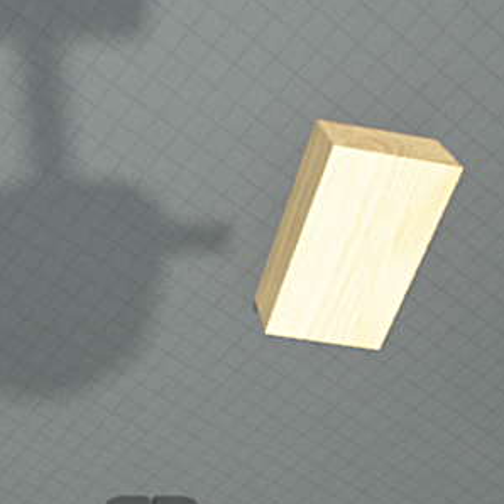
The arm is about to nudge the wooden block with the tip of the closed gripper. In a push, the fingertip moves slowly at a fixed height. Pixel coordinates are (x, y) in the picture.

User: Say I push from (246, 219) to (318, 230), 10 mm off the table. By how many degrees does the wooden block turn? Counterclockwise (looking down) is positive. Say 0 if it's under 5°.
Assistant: 0
